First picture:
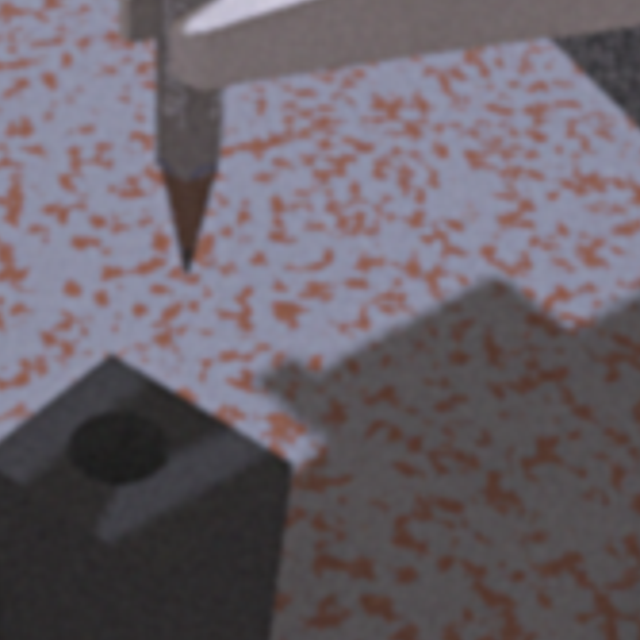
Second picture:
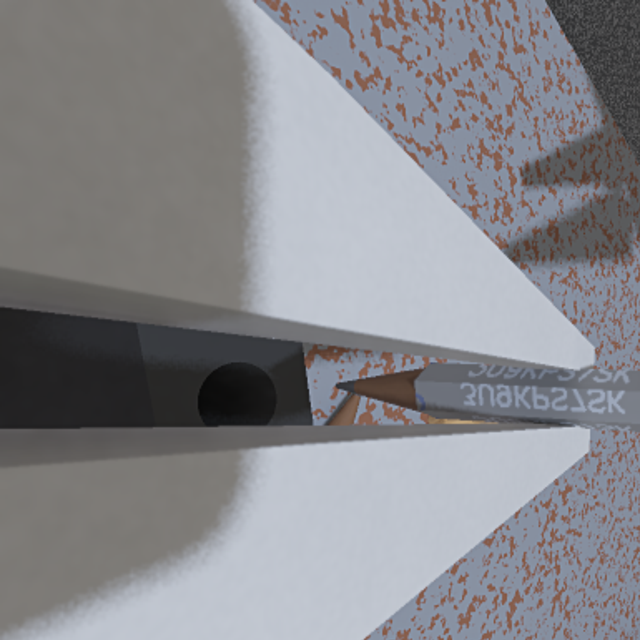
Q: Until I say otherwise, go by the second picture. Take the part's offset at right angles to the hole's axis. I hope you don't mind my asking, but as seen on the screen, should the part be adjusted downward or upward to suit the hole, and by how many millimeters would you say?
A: Downward, 4 mm

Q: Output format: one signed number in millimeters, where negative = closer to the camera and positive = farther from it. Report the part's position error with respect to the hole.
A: -7

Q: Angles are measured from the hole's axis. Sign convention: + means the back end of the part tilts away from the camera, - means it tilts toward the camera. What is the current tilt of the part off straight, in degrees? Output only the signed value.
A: +2.1

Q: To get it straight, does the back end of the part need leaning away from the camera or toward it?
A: Toward the camera

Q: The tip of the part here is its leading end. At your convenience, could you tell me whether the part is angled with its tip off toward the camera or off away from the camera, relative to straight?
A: Toward
